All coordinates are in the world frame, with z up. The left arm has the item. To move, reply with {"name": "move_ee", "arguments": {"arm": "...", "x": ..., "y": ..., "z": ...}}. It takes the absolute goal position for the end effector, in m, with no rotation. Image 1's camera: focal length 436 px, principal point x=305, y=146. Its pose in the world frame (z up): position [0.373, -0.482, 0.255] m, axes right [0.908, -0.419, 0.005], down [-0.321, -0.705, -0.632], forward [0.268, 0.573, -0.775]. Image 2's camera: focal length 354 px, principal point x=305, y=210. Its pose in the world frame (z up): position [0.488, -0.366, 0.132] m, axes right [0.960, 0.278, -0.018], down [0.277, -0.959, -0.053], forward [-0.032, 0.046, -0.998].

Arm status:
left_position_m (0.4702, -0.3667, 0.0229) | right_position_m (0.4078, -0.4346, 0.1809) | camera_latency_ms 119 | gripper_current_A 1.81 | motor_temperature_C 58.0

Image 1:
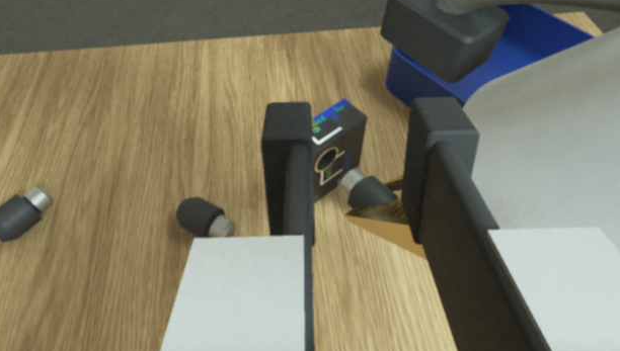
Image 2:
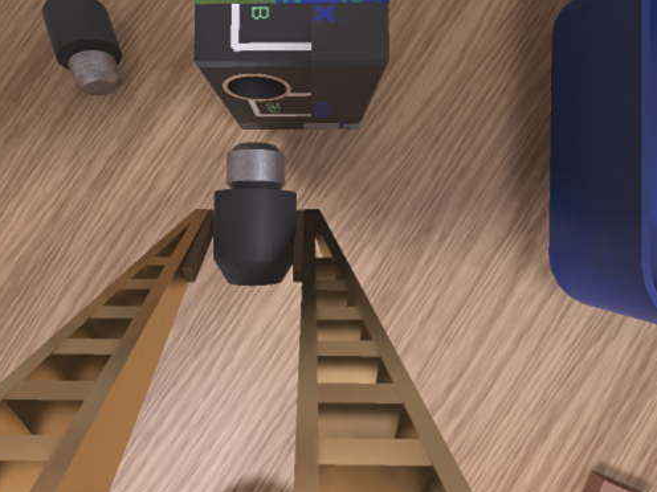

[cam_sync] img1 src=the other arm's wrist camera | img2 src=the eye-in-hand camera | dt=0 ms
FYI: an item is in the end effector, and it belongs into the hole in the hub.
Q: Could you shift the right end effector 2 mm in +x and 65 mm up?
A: {"name": "move_ee", "arguments": {"arm": "right", "x": 0.4098, "y": -0.4346, "z": 0.2459}}

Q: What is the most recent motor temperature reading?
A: 58.0 C
